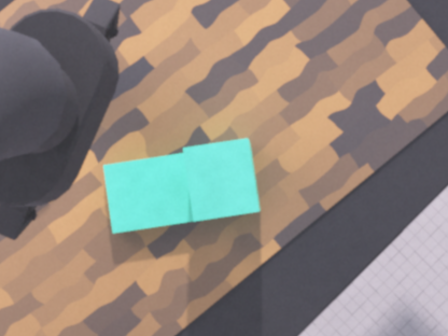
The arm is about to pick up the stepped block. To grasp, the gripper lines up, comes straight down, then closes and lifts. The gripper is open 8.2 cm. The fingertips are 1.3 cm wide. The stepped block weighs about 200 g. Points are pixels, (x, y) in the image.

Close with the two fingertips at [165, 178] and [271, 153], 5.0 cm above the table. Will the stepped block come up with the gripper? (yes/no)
yes
